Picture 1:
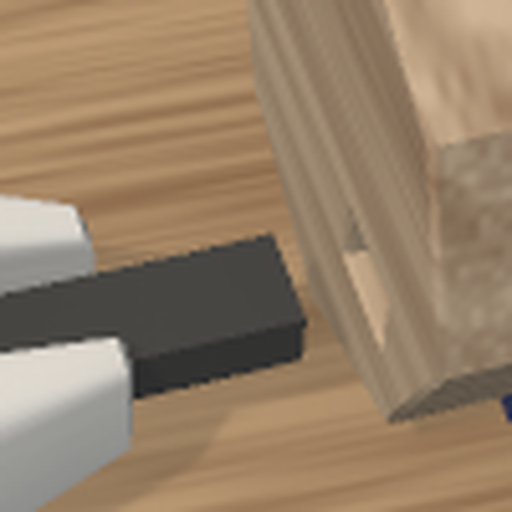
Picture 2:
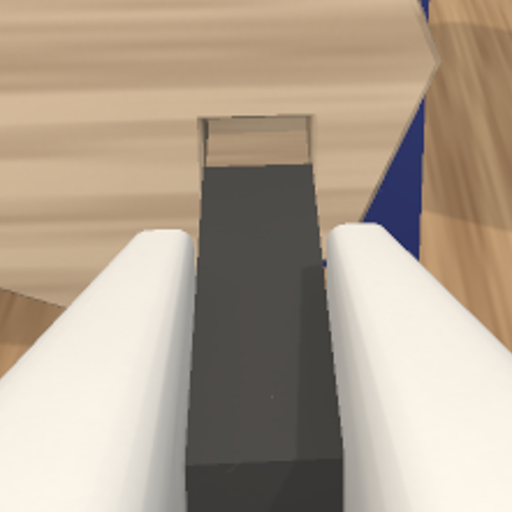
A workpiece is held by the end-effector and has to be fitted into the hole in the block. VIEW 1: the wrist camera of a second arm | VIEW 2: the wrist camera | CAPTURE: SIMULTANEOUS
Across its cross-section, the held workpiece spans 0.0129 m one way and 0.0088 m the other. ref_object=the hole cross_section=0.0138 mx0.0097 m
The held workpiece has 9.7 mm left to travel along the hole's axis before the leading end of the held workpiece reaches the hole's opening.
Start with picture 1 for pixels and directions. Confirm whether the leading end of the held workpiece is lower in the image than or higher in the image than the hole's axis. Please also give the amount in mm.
Lower, 0.1 mm
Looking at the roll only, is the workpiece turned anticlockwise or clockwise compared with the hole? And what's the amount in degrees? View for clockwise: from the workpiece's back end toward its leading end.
0°
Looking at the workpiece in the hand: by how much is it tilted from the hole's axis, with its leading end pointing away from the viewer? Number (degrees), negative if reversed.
0
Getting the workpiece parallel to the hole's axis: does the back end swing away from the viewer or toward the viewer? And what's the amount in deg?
0°
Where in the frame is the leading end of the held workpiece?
(287, 296)
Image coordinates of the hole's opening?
(364, 277)
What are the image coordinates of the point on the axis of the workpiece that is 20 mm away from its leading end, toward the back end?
(125, 334)
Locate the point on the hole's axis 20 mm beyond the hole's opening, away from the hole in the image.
(204, 314)
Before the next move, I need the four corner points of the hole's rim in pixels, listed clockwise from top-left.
(349, 209), (386, 300), (380, 345), (344, 255)
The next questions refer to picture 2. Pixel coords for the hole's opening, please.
(257, 153)
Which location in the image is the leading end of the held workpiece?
(258, 197)
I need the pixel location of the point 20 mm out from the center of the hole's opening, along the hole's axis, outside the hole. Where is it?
(258, 247)
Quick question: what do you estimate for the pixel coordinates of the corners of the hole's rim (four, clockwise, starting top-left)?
(202, 121), (311, 118), (311, 185), (204, 188)
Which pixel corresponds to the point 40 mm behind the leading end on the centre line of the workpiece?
(264, 454)
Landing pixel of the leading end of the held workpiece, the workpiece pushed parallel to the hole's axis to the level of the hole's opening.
(257, 155)
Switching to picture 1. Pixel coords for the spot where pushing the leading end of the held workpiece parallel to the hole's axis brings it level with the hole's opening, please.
(364, 278)
